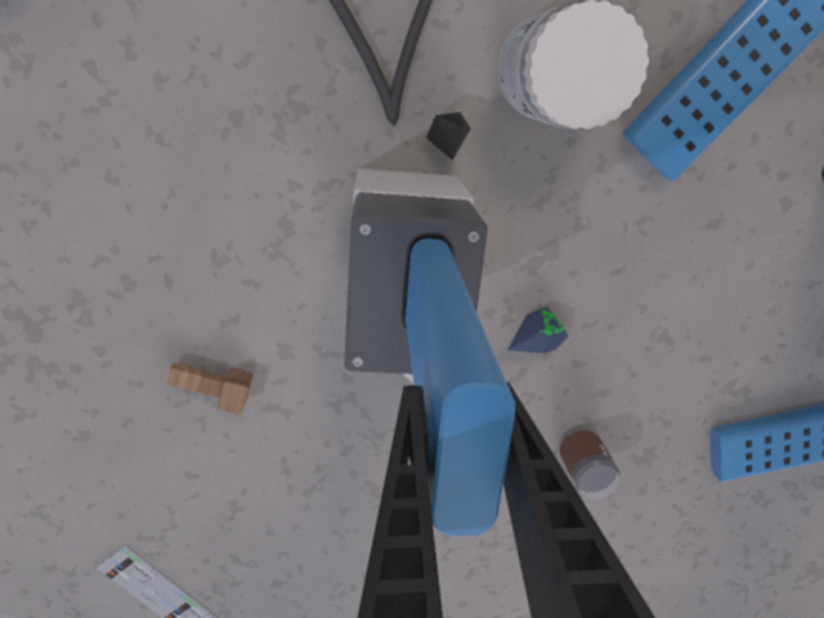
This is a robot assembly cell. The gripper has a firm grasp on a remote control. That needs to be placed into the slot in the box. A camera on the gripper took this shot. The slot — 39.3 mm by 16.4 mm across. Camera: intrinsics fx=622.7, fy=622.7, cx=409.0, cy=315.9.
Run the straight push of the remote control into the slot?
Yes. It's lined up and straight, so guide it straight in.
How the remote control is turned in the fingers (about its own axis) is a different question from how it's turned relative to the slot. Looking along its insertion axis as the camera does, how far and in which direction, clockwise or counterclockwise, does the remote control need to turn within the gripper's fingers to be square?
It needs to turn 5° counterclockwise in the fingers.
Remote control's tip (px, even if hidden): [427, 286]
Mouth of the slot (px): [427, 285]
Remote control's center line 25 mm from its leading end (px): [433, 310]
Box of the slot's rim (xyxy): [403, 235, 452, 332]
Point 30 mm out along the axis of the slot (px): [434, 314]
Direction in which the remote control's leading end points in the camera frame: [-0.05, -0.36, 0.93]
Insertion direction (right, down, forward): [-0.05, -0.37, 0.93]
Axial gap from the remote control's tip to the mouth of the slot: 1.5 mm
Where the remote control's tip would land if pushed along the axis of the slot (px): [427, 285]
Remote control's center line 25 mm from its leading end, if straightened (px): [433, 310]
